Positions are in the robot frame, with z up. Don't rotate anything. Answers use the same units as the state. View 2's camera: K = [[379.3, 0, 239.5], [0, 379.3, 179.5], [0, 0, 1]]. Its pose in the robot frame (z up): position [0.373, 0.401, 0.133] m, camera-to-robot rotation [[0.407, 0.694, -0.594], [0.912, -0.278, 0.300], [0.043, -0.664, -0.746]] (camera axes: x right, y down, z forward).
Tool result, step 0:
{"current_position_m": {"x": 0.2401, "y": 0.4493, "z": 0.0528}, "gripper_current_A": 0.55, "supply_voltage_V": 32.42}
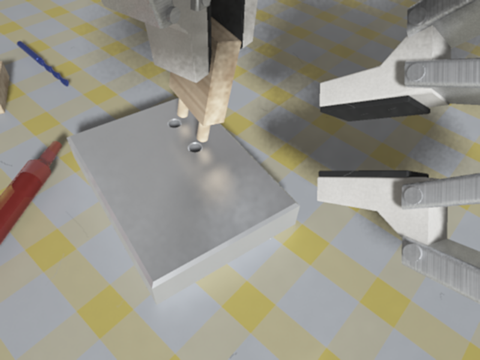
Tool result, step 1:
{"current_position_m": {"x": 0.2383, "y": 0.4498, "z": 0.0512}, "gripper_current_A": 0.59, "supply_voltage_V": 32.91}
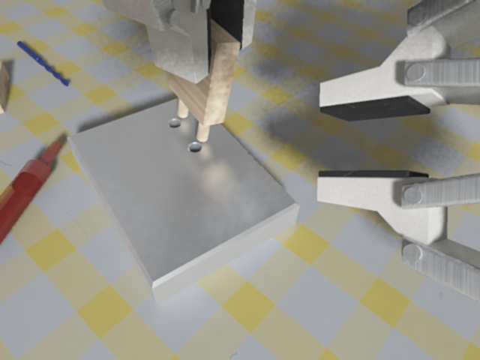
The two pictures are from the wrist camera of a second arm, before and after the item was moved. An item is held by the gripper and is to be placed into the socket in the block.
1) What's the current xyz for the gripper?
{"x": 0.2383, "y": 0.4498, "z": 0.0512}
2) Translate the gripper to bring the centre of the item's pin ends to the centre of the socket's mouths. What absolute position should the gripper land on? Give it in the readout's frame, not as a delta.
{"x": 0.2418, "y": 0.4450, "z": 0.0506}
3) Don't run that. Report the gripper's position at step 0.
{"x": 0.2401, "y": 0.4493, "z": 0.0528}
